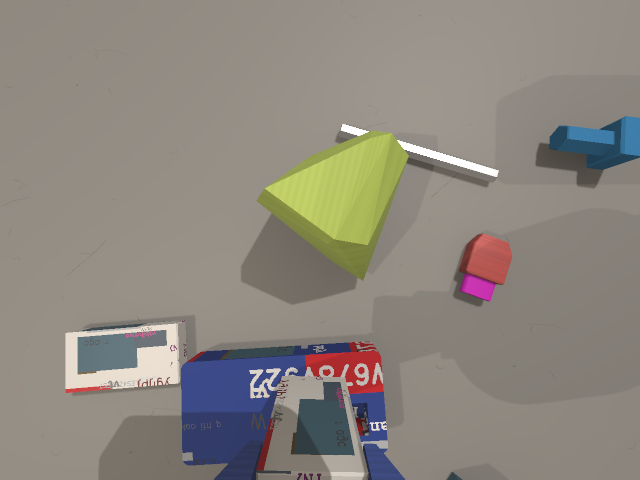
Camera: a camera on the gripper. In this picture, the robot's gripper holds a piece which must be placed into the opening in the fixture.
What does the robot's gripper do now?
Roll the piece 5° anticlockwise, as seen from its rear end. Shift the piece 8 mm to the right and 16 mm further from the camera. Then guide it straight in.

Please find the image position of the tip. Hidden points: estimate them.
(313, 386)

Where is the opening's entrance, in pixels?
(331, 421)

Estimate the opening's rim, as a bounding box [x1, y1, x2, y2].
[293, 402, 369, 439]

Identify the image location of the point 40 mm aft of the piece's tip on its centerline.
(312, 450)

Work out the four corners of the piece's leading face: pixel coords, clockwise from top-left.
(283, 376), (343, 378), (343, 395), (282, 394)

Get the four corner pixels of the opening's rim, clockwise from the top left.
(293, 407), (367, 402), (369, 435), (295, 439)

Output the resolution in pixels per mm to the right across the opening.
2.3

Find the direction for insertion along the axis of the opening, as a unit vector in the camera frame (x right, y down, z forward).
[0.00, 0.09, 1.00]

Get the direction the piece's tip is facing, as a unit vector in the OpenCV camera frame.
[-0.02, 0.05, 1.00]

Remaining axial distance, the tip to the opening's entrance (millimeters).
2 mm

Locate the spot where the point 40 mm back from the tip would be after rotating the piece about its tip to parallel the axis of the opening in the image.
(309, 445)

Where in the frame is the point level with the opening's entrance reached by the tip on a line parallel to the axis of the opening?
(313, 384)
